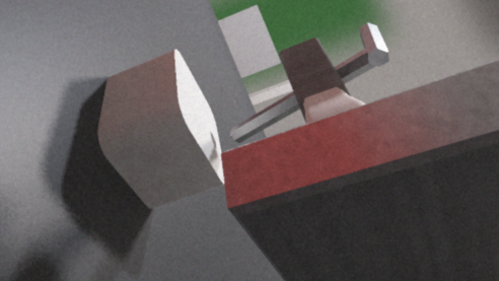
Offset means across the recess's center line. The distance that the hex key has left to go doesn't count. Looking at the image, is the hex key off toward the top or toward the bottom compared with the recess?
It's off toward the bottom of the image.
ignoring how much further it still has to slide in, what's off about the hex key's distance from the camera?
it's too far
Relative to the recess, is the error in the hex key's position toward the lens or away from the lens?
Away from the lens
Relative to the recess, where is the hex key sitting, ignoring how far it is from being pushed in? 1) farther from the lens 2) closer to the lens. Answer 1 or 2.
1
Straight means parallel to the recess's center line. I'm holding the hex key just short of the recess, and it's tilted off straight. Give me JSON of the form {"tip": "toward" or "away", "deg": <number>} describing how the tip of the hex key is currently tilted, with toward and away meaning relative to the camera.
{"tip": "away", "deg": 23}
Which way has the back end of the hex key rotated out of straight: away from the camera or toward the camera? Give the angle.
Toward the camera, 23°
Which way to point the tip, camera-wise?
Toward the camera.
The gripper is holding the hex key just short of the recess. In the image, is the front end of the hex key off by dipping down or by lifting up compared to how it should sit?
down
